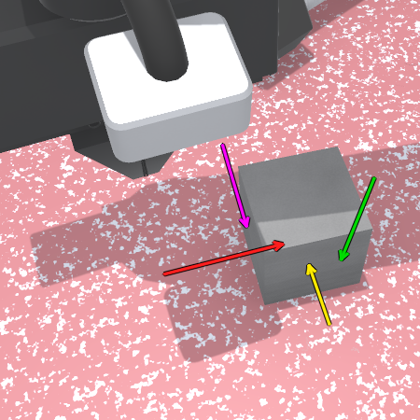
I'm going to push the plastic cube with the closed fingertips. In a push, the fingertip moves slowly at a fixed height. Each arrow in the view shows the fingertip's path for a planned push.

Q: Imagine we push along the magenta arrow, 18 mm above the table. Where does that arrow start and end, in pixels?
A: From (222, 145) to (246, 226)

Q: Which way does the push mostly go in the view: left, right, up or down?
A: down

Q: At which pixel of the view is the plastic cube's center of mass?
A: (300, 226)

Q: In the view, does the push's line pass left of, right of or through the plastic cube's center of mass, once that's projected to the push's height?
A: Left of it

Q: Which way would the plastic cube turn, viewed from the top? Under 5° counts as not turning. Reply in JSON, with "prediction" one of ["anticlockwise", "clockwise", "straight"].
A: {"prediction": "anticlockwise"}
